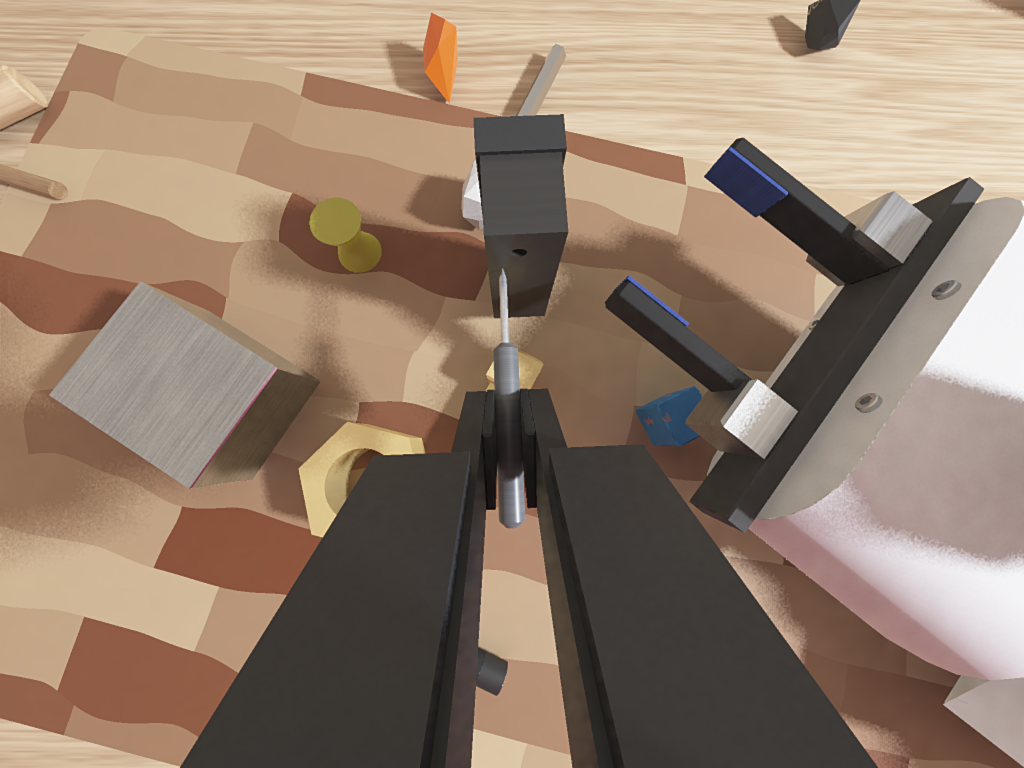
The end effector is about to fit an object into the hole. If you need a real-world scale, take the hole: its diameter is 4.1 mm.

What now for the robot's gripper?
Move the object 4.4 mm right and 8.0 mm toward the camera. Then slide it straight in.
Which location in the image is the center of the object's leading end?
(502, 268)
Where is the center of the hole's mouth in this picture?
(518, 252)
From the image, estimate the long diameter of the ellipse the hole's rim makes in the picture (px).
17 px
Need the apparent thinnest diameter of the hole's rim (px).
8 px
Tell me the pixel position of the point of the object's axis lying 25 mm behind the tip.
(505, 360)
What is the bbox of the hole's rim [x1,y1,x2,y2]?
[510, 248, 527, 256]
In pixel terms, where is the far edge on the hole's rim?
(518, 256)
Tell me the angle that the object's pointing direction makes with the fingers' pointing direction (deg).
63°
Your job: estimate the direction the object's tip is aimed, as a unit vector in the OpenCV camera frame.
[-0.04, -0.99, 0.15]
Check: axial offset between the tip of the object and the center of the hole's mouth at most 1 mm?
yes
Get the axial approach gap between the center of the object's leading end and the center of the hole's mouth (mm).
0.2 mm
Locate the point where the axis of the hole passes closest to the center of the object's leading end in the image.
(518, 253)
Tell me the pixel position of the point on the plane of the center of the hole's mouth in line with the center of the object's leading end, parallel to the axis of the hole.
(502, 268)
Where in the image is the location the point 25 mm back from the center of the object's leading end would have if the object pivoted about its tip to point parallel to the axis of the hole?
(507, 359)
